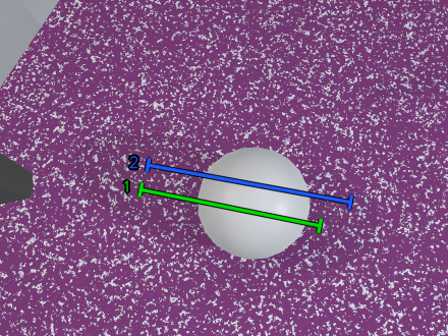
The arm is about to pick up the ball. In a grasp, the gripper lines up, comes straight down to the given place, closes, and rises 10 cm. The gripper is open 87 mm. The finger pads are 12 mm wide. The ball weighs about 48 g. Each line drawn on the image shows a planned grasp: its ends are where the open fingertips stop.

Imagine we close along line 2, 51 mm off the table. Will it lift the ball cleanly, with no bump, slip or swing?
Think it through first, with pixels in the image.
Open fingertips: (148, 165) and (350, 202)
Way in: clear.
The fingers overlap it by 2 mm from their tips.
They meet a corner or a slope.
That's too steep for friction to hold.
Answer: No
